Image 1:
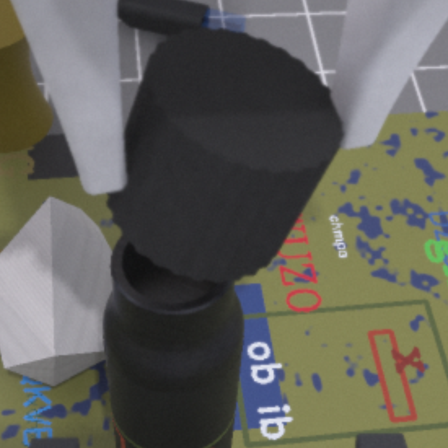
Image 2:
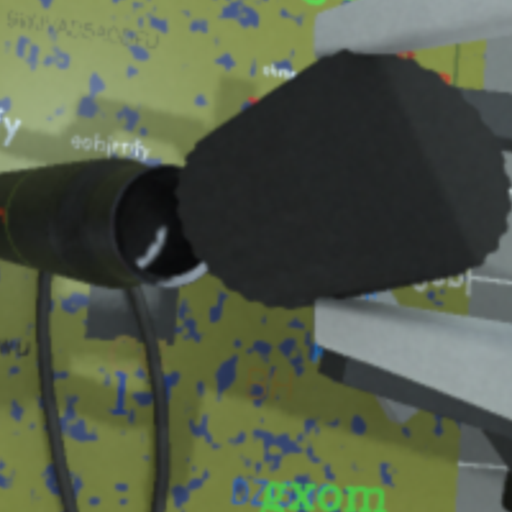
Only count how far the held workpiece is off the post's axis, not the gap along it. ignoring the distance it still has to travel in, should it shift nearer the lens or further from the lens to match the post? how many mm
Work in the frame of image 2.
nearer the lens, 4.7 mm
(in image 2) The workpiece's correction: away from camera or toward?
Toward the camera.
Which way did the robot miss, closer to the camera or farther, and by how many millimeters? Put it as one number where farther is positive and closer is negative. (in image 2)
+4.7 mm
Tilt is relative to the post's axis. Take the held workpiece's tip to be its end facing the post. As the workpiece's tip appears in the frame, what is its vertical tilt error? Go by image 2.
Tip tilted down
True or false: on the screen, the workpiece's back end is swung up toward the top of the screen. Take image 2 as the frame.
True
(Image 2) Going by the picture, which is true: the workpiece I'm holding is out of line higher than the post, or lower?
higher
